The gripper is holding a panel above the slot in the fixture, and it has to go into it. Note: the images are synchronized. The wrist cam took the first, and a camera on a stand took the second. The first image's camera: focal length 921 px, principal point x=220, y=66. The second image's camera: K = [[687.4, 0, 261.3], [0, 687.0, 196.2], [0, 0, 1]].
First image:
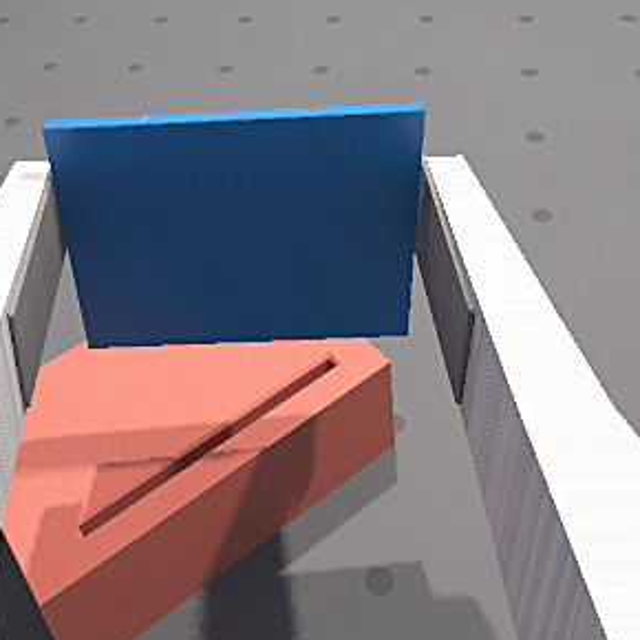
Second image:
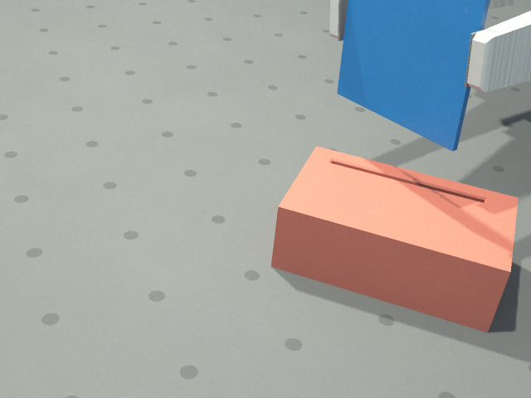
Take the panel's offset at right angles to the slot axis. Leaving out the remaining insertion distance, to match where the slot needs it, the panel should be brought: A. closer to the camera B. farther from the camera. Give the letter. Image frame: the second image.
A
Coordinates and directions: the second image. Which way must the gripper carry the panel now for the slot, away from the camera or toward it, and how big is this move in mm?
Toward the camera, 2.2 mm.
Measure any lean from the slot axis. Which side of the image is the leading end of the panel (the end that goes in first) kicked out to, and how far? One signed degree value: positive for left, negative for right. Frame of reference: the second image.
-3°
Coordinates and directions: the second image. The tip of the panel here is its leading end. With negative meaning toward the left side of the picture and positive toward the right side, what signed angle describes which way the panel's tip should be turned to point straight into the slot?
-3°
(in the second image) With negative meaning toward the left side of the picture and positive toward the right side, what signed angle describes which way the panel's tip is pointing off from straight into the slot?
+3°
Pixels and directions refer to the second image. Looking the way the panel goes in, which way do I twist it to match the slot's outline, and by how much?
Counterclockwise, 34°
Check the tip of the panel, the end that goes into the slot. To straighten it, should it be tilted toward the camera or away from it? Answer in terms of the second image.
Away from it
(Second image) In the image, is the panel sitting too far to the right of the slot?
No
